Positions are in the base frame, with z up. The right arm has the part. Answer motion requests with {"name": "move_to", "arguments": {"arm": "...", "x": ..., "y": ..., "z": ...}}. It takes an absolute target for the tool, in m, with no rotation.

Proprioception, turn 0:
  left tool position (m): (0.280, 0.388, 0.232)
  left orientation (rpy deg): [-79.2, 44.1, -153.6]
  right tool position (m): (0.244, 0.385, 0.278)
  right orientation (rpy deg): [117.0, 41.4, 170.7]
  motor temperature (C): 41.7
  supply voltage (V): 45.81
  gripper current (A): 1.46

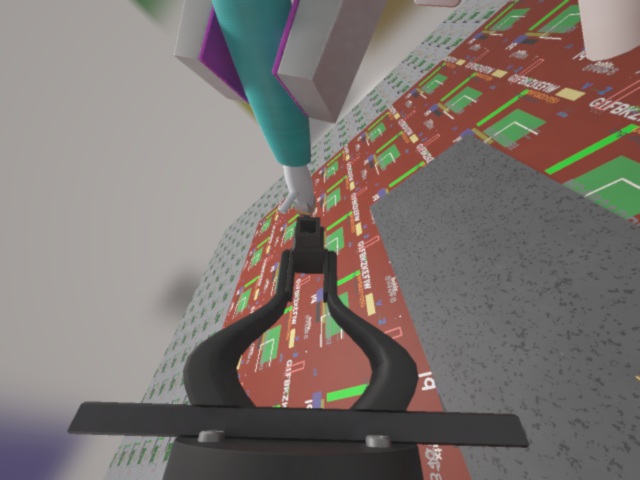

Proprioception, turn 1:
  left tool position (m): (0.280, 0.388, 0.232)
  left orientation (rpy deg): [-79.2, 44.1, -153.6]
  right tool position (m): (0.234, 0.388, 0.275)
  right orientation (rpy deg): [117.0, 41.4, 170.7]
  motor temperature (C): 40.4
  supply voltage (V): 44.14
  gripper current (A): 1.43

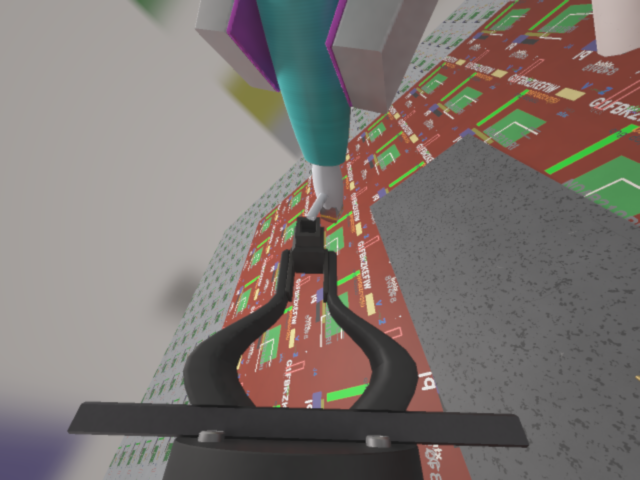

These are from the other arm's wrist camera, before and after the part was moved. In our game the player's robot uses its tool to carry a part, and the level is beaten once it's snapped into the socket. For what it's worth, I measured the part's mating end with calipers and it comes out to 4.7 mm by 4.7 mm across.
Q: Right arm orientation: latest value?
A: [117.0, 41.4, 170.7]
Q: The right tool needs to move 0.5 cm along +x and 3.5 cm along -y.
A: {"name": "move_to", "arguments": {"arm": "right", "x": 0.239, "y": 0.353, "z": 0.275}}
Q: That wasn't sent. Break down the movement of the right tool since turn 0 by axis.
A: (-0.010, 0.003, -0.003)
